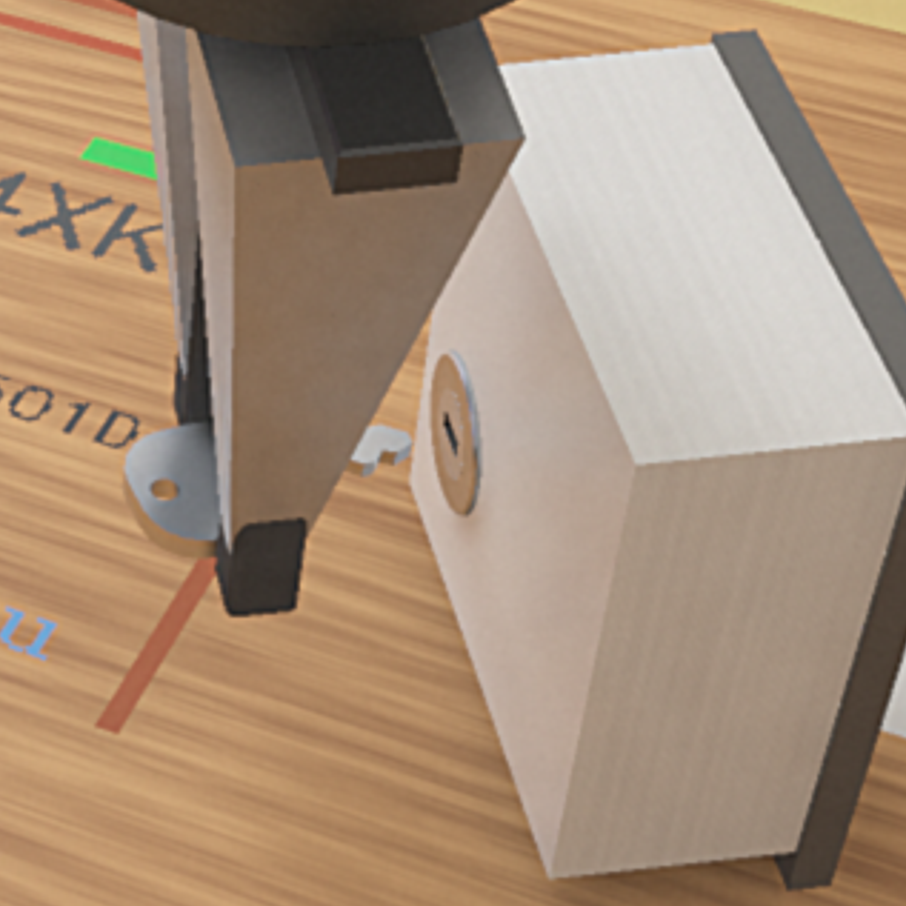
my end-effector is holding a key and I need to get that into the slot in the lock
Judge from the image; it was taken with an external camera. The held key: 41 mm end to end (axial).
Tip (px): (408, 444)
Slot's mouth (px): (451, 433)
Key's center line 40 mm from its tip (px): (143, 503)
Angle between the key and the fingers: 86 degrees
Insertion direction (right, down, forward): [0.99, -0.11, 0.05]
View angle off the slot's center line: 75 degrees
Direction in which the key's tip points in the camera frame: [0.95, -0.22, 0.24]
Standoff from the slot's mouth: 6 mm
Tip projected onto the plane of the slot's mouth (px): (450, 439)
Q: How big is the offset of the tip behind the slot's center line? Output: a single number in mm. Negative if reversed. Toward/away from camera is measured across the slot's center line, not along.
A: 1
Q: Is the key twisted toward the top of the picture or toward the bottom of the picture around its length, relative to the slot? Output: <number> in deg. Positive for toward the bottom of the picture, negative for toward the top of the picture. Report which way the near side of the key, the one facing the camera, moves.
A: 5
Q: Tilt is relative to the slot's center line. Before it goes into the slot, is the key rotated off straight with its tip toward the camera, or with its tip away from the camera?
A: It's rotated with its tip away from the camera.
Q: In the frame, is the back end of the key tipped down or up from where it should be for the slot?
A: down
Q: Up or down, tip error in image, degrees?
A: Up 6°
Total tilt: 13 degrees
